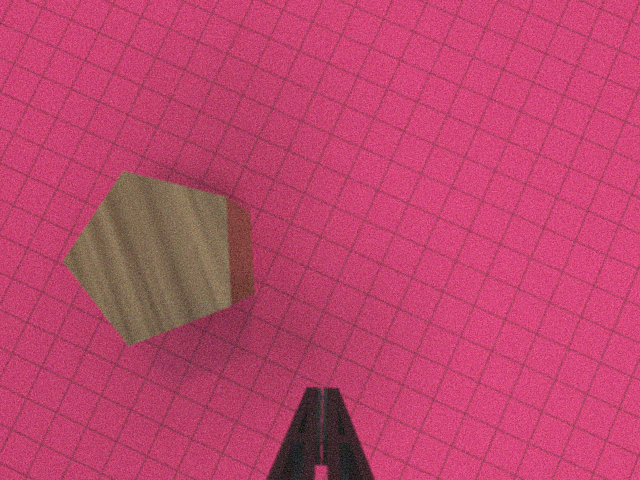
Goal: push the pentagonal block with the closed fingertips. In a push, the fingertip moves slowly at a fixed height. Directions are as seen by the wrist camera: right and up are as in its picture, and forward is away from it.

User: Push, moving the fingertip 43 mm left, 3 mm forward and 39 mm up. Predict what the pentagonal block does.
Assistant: It slides along with almost no turn.

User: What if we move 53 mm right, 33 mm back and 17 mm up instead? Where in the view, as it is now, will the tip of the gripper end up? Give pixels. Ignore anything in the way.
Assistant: [543, 388]

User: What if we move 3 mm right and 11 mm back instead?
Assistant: [333, 415]

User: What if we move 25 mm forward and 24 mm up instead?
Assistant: [321, 312]

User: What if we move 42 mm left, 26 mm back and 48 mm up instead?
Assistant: [158, 258]
